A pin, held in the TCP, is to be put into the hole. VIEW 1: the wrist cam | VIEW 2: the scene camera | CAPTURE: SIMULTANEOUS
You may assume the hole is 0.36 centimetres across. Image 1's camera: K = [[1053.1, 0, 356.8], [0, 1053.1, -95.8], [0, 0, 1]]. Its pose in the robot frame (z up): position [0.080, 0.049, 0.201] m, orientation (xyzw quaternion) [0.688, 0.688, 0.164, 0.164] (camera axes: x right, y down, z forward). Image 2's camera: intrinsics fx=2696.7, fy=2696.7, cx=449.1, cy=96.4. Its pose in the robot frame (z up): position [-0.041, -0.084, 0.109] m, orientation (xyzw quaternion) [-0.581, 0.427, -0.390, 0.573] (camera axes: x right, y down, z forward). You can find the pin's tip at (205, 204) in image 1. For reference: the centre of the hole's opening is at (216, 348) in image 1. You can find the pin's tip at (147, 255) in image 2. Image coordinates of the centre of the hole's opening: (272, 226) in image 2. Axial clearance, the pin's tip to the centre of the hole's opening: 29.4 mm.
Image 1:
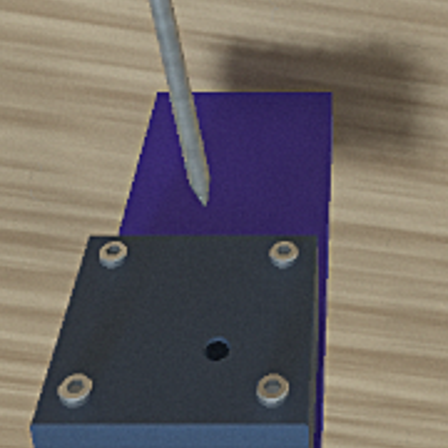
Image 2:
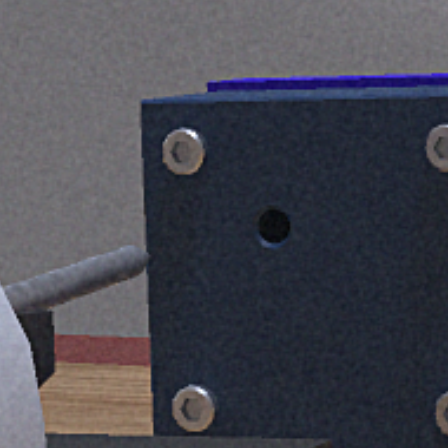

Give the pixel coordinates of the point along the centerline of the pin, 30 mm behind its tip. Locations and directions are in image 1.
(166, 27)

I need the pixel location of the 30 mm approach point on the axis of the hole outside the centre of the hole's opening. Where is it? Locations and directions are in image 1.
(204, 201)

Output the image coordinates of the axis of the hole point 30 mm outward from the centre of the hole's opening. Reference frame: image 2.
(146, 256)

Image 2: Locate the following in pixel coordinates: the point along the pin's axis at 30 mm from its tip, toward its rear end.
(25, 298)

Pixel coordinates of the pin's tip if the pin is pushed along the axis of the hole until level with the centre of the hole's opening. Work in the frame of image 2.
(271, 226)

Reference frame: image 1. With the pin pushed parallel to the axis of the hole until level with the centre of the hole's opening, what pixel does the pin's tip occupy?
(217, 349)

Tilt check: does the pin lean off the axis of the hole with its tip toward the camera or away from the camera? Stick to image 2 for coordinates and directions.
away

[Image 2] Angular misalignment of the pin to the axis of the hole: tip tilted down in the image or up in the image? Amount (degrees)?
up, 2°

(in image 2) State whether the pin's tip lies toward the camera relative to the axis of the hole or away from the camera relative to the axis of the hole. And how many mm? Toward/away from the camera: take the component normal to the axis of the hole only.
away, 0.1 mm

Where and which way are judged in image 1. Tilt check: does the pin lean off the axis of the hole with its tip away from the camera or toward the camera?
toward

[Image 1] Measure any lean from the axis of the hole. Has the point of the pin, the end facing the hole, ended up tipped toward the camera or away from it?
Toward the camera
